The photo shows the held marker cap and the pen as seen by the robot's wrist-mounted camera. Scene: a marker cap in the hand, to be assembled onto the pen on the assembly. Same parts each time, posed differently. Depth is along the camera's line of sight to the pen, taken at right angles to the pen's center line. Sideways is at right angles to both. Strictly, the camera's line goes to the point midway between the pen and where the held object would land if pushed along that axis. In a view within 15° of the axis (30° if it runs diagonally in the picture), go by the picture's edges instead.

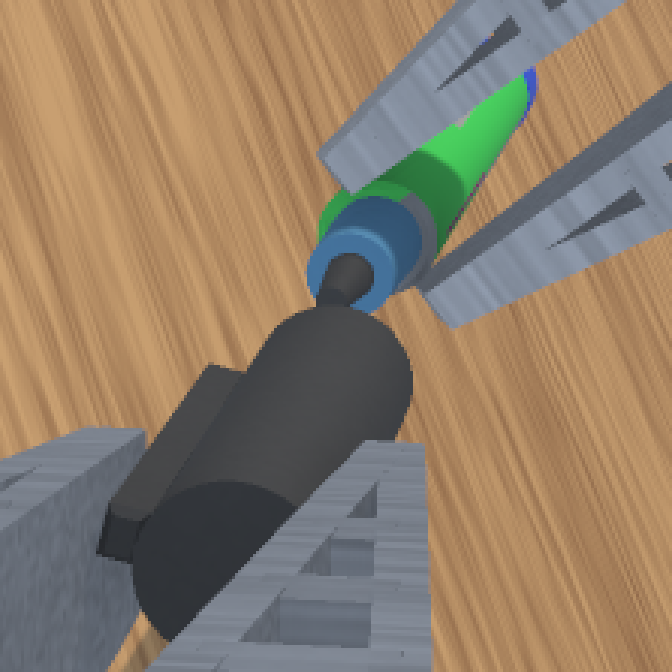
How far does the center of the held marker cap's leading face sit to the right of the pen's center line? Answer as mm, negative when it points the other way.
+3
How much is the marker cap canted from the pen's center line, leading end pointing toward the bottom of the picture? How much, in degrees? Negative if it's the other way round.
0
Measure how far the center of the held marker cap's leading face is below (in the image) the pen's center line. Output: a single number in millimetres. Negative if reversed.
+2
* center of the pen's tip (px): [331, 302]

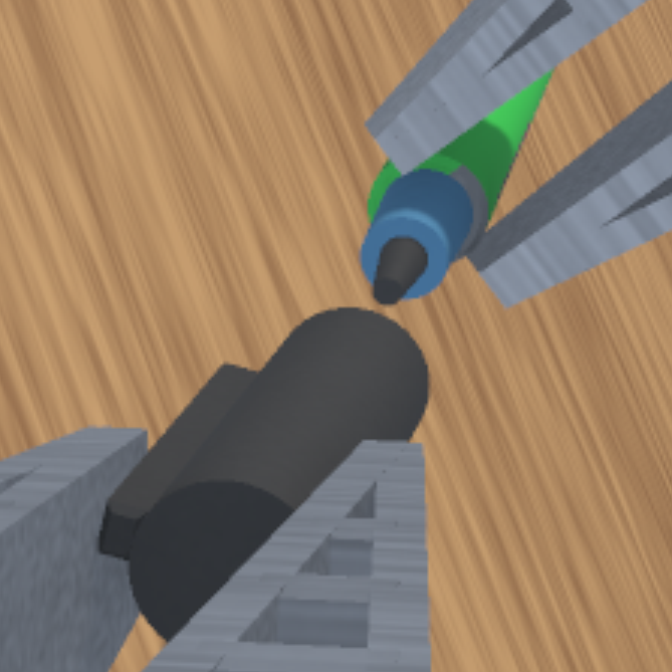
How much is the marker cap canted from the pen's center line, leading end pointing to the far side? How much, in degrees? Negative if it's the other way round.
+5
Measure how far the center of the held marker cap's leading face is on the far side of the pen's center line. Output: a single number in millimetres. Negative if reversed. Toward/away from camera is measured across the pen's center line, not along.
+2
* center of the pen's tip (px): [387, 292]

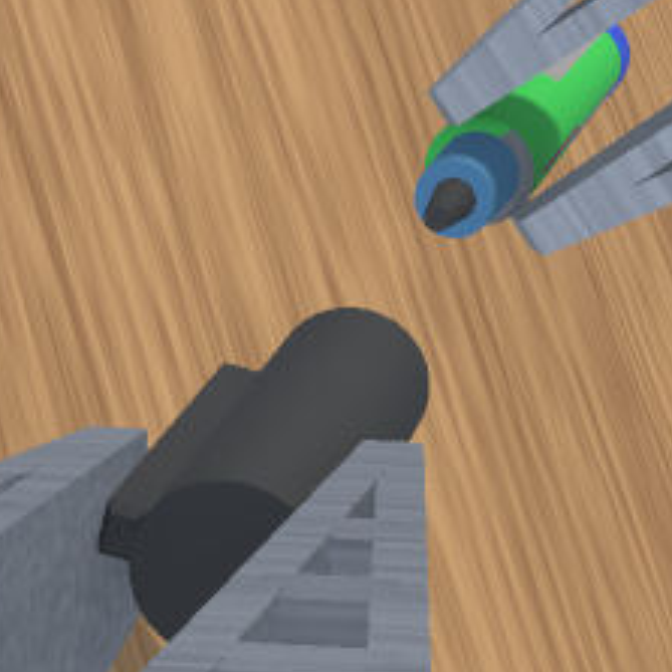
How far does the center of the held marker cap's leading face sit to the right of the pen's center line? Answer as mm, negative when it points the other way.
0
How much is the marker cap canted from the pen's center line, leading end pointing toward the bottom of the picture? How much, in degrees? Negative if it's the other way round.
-1
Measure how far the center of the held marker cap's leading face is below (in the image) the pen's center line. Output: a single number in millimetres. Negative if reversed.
+5
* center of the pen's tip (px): [436, 218]

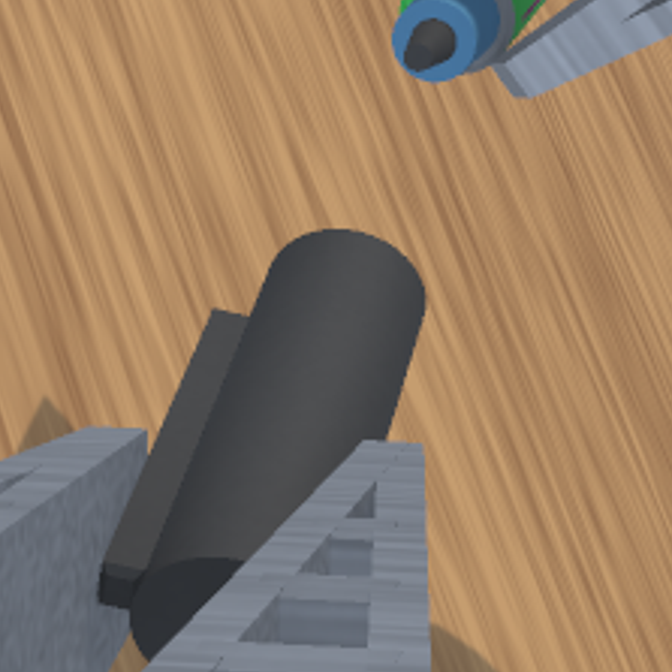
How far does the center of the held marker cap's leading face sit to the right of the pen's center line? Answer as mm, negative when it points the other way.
0
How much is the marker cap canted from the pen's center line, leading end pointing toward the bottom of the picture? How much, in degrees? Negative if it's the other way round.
-19
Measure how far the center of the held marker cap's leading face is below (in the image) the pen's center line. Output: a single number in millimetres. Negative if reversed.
+12
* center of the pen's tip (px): [417, 57]

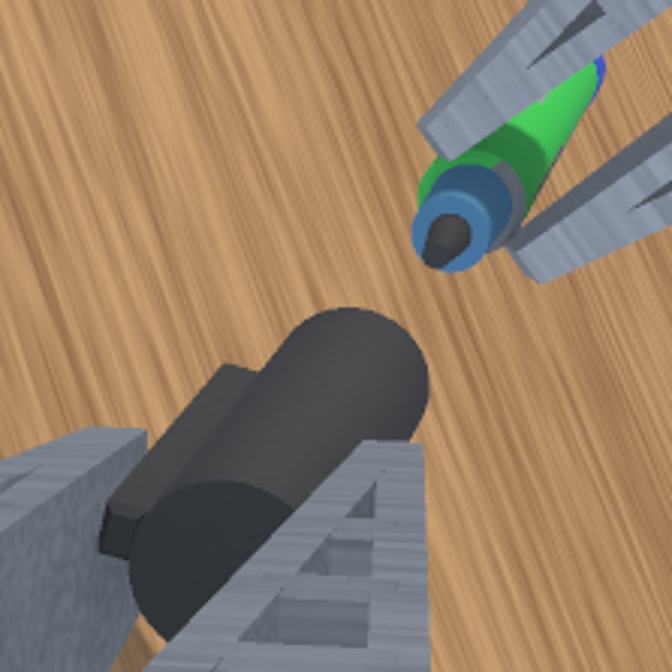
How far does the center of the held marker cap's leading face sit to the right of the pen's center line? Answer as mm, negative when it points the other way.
0
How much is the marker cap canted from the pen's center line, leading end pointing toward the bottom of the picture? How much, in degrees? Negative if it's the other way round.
0
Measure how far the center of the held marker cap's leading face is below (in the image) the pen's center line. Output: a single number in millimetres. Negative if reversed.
0
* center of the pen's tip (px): [435, 256]

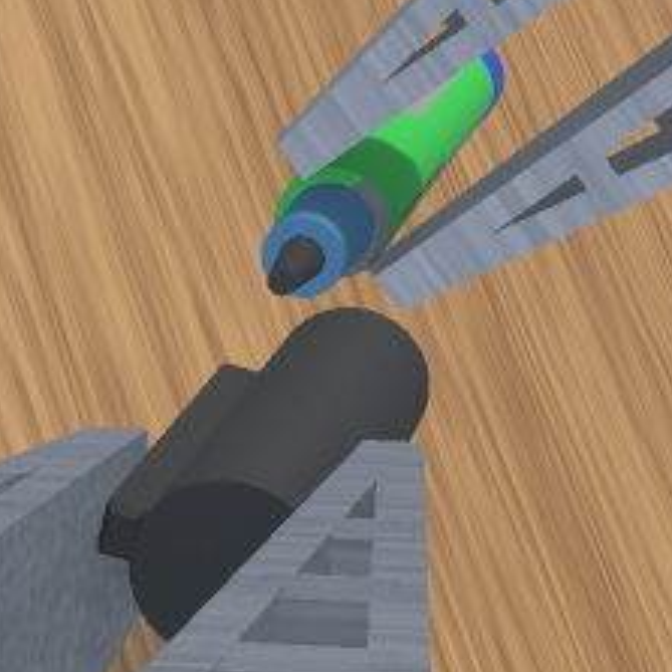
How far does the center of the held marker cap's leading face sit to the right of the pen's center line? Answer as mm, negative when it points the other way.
+10
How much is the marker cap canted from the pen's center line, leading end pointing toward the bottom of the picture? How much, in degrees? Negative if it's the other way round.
0
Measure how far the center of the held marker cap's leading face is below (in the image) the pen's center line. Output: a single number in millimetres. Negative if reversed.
+1
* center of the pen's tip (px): [281, 282]

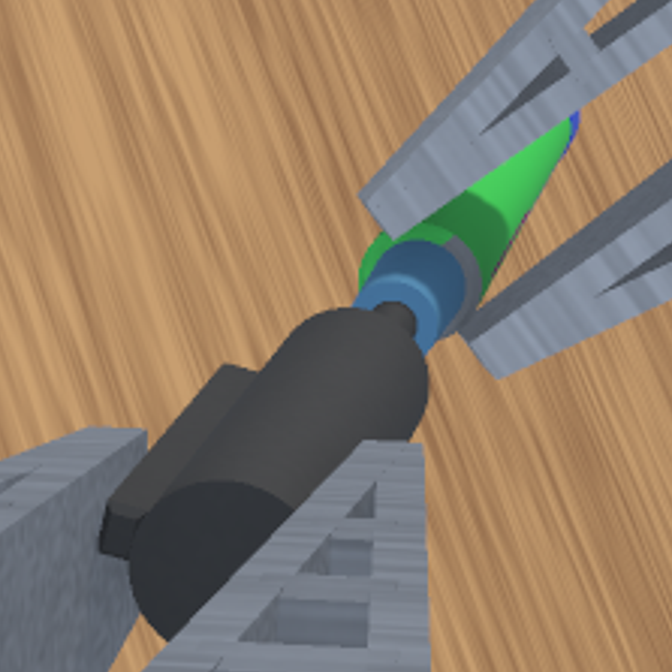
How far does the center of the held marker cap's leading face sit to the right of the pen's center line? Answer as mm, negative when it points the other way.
0
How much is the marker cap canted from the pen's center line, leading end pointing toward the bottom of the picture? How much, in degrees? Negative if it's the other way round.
0
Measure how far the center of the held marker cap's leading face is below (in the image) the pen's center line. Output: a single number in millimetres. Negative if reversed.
0
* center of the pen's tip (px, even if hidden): [373, 353]

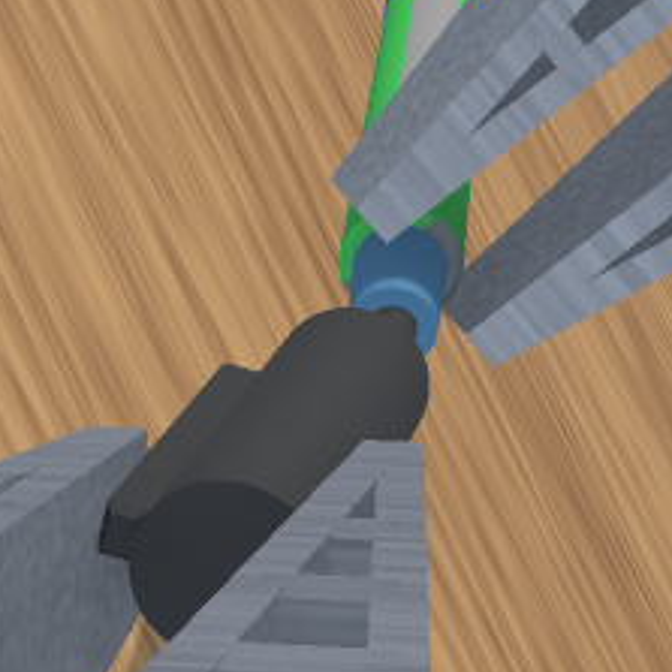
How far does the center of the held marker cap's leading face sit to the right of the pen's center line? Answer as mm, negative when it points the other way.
-2
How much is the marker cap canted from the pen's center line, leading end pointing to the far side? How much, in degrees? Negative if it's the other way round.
+9
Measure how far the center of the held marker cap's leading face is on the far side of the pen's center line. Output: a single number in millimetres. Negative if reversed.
-3
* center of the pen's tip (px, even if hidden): [386, 372]
